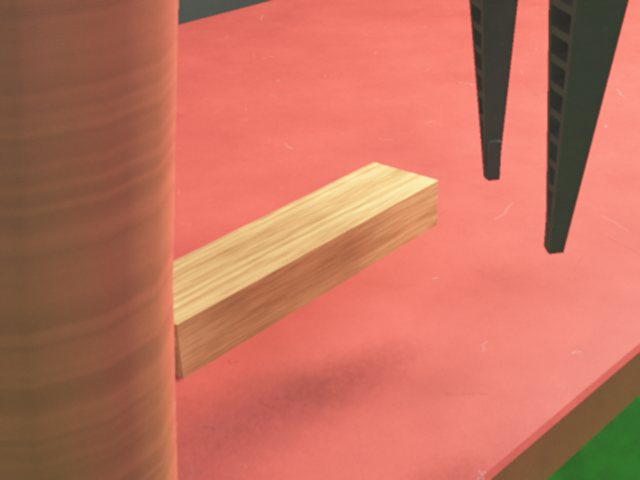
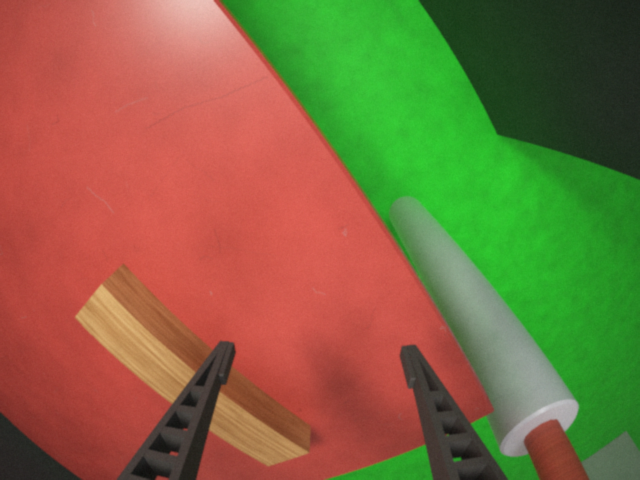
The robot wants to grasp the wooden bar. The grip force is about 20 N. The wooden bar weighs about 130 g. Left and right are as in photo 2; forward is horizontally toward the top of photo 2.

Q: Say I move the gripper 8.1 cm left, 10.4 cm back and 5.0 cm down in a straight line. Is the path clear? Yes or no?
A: No
